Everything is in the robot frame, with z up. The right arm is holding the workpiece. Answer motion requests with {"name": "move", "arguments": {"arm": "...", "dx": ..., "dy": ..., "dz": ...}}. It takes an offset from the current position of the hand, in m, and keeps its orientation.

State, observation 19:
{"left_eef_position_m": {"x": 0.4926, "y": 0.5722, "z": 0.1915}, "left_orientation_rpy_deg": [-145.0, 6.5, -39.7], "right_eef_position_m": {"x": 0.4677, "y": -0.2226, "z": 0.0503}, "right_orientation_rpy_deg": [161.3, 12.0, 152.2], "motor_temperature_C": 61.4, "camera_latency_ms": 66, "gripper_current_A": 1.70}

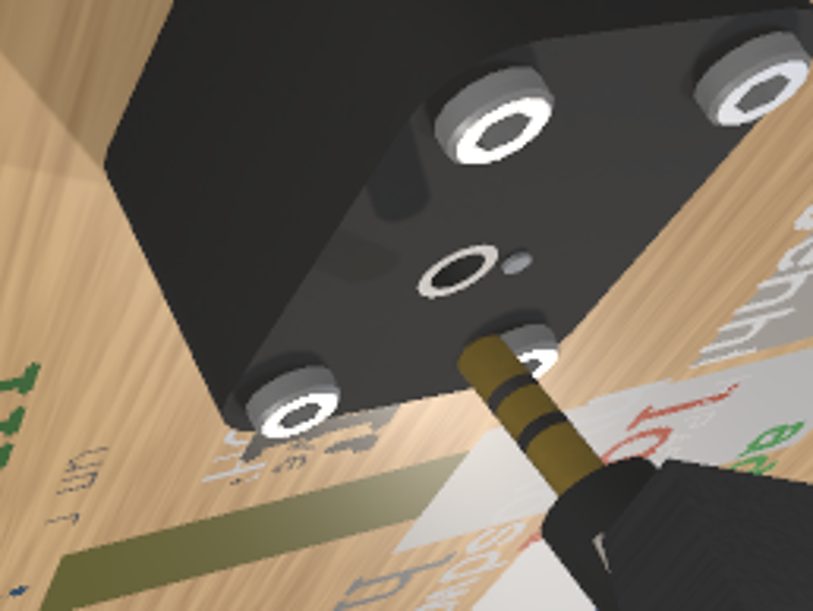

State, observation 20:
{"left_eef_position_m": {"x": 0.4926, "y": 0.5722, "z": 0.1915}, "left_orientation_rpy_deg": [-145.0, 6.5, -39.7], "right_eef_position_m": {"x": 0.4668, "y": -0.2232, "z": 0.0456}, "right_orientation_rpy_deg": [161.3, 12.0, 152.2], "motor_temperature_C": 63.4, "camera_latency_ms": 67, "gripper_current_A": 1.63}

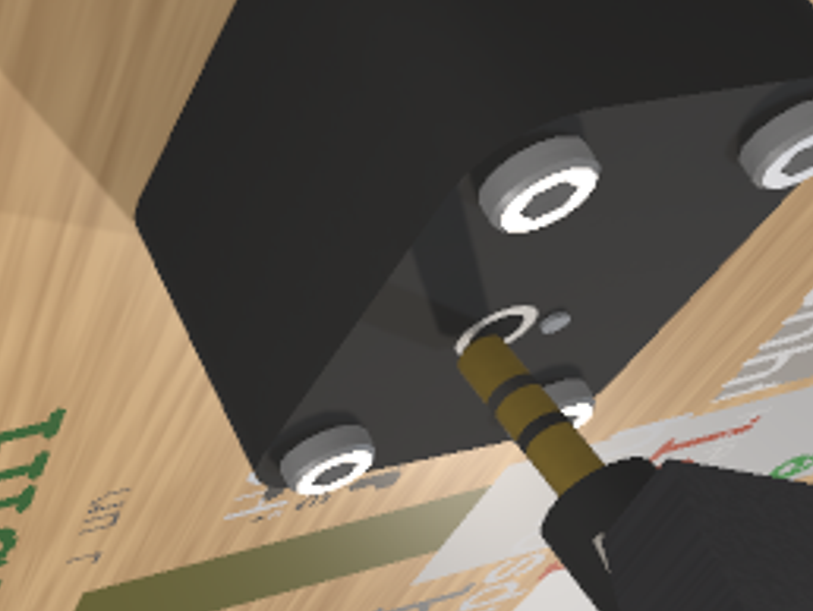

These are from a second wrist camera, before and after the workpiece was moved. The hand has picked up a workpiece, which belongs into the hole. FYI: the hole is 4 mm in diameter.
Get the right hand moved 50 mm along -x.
{"name": "move", "arguments": {"arm": "right", "dx": -0.0500, "dy": 0.0000, "dz": 0.0000}}
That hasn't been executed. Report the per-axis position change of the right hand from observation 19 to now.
{"x": -0.0009, "y": -0.0006, "z": -0.0047}
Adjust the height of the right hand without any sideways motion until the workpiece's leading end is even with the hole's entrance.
{"name": "move", "arguments": {"arm": "right", "dx": 0.0000, "dy": 0.0000, "dz": -0.0009}}
